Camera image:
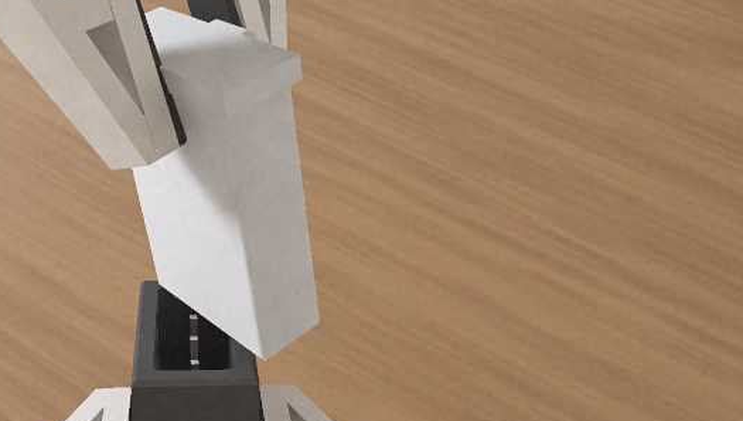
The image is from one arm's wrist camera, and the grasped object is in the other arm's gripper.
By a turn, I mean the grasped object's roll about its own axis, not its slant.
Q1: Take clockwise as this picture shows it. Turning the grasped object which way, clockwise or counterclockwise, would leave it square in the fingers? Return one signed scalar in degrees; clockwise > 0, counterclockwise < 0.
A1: -15

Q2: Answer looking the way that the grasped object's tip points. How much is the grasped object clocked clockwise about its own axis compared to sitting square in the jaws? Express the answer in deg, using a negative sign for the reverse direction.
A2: 15

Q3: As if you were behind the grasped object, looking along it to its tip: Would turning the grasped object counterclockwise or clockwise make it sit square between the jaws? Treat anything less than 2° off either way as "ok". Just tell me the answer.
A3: Counterclockwise

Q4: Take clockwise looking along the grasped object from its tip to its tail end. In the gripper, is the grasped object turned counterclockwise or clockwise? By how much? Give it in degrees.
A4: Counterclockwise, 15°

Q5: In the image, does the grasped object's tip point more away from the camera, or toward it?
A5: Away
